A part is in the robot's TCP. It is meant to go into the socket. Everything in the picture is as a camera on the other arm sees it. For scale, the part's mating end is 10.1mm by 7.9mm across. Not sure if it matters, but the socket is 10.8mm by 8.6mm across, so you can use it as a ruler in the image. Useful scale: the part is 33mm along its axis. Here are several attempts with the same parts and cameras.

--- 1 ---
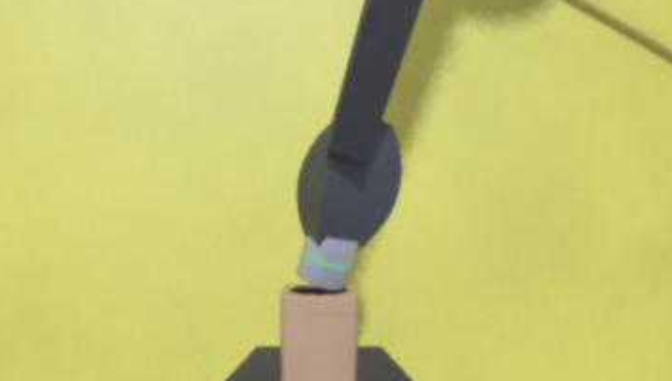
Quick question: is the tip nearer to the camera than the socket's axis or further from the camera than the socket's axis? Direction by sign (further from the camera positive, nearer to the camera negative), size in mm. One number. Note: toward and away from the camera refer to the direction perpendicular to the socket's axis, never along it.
-2.9
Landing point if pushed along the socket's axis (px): (320, 292)
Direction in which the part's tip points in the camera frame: [-0.28, 0.91, 0.32]

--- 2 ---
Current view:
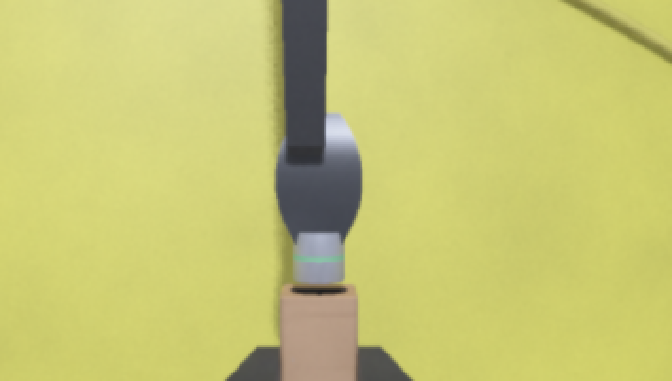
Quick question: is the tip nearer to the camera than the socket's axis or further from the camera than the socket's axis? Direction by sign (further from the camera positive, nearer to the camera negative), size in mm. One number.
0.0
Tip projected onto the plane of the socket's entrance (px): (319, 289)
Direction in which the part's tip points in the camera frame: [0.00, 0.98, 0.20]

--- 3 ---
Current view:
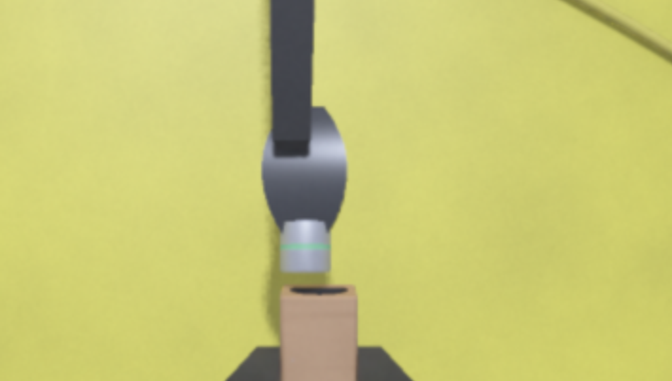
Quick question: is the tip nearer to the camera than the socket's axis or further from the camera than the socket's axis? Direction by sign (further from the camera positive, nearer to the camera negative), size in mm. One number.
0.2
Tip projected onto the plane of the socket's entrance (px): (305, 289)
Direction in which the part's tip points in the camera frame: [0.00, 1.00, 0.03]

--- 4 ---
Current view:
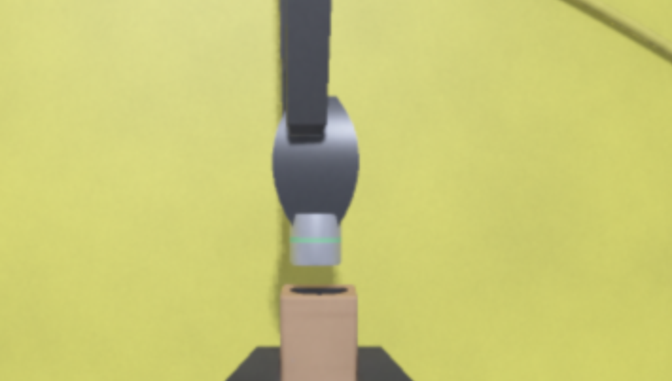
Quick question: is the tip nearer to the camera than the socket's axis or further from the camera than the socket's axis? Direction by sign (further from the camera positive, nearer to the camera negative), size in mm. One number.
-1.3
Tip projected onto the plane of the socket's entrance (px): (315, 291)
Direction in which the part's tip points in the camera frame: [0.00, 0.99, 0.11]

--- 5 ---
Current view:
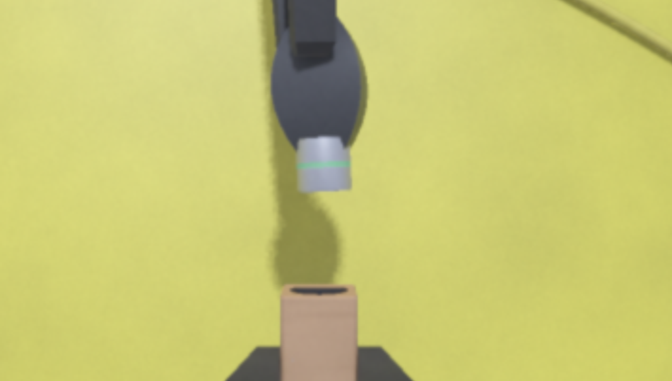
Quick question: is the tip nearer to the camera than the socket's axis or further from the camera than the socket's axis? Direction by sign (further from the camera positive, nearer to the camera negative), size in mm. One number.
-7.1
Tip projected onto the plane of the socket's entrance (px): (324, 296)
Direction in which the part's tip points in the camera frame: [0.04, 0.99, 0.14]

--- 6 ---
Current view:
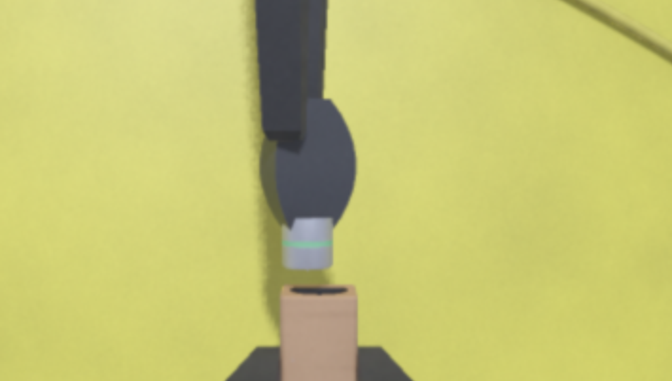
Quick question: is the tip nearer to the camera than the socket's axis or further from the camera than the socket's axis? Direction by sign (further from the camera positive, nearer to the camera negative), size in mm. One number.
0.0
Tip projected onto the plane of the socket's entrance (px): (307, 289)
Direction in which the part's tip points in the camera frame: [0.00, 0.98, 0.20]

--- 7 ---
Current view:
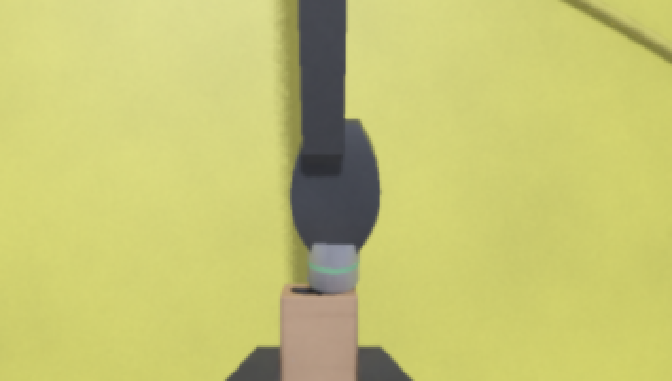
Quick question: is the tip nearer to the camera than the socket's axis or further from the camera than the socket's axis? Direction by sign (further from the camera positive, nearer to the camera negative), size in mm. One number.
0.0
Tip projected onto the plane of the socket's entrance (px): (332, 289)
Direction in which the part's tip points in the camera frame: [-0.02, 0.88, 0.47]

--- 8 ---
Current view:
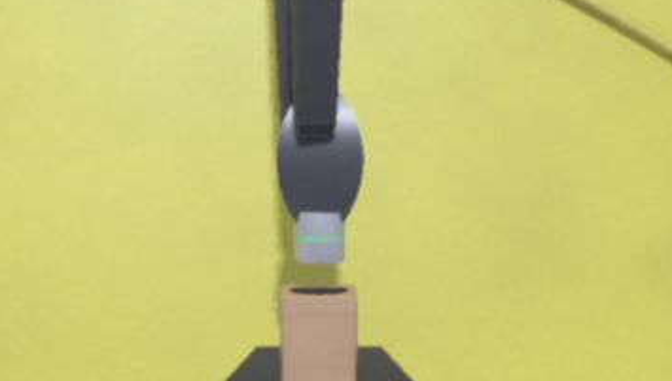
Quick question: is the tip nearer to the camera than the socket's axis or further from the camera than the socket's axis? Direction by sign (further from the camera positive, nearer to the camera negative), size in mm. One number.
0.0
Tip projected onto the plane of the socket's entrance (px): (319, 289)
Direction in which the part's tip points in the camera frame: [0.00, 0.98, 0.19]
